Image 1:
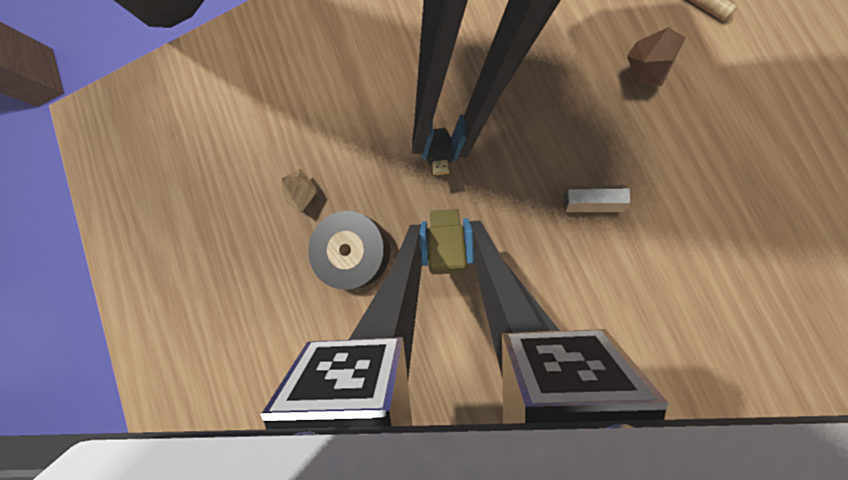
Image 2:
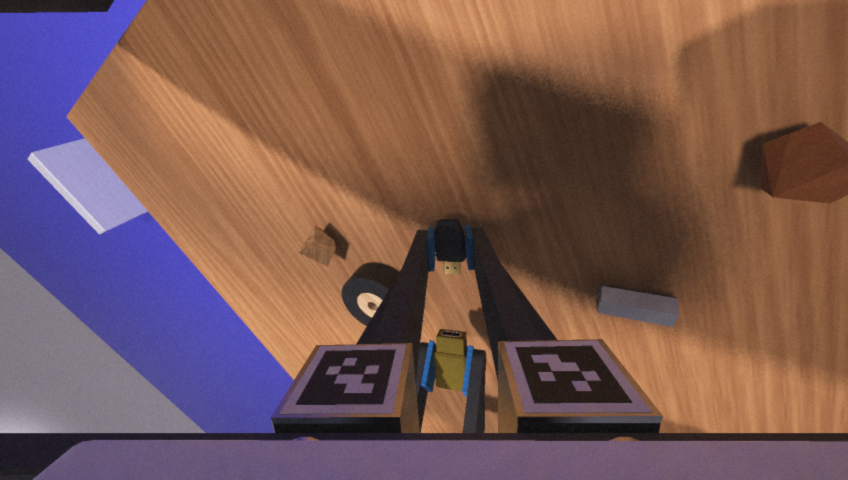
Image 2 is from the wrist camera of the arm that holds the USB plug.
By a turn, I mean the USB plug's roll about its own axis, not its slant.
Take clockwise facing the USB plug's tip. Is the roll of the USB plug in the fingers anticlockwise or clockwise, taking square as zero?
anticlockwise
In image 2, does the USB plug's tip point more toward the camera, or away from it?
away
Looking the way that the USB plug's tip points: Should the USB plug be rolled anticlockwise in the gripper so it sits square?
yes
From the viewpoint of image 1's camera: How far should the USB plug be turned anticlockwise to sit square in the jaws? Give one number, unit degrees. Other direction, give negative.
-17
